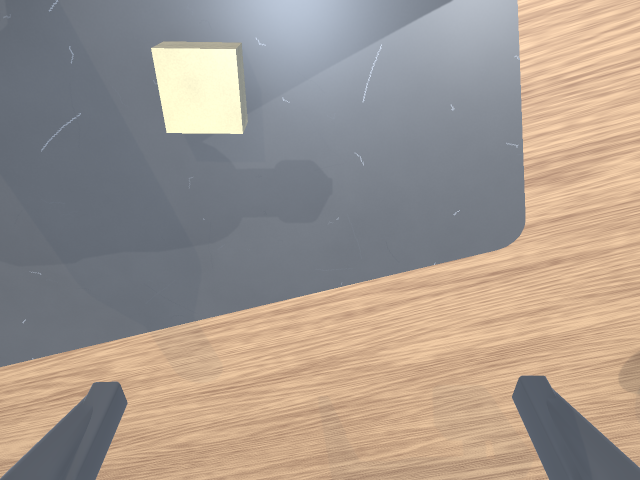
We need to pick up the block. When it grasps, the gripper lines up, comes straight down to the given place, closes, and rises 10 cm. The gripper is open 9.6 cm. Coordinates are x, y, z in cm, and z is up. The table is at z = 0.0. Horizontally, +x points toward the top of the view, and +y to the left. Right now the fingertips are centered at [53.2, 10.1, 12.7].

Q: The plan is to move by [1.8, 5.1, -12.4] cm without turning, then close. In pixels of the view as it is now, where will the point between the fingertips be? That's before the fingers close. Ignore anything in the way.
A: [207, 143]

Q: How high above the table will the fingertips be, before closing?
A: 0.3 cm

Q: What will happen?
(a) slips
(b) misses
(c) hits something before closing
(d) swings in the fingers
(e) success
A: b
